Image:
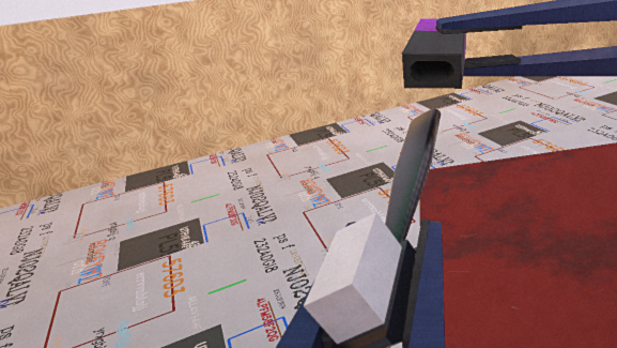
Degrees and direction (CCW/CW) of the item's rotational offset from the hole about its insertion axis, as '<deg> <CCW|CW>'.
28 CCW
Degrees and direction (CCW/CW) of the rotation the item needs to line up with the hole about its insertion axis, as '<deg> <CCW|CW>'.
28 CW
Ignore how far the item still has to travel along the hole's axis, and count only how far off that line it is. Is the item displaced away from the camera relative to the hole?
Yes
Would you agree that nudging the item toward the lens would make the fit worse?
No
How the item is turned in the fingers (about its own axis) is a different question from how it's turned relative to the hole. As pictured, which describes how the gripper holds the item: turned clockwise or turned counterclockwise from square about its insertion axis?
It's held turned counterclockwise from square.
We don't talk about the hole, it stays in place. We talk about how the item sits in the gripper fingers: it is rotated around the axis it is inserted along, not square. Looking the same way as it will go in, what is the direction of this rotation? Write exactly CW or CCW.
CCW
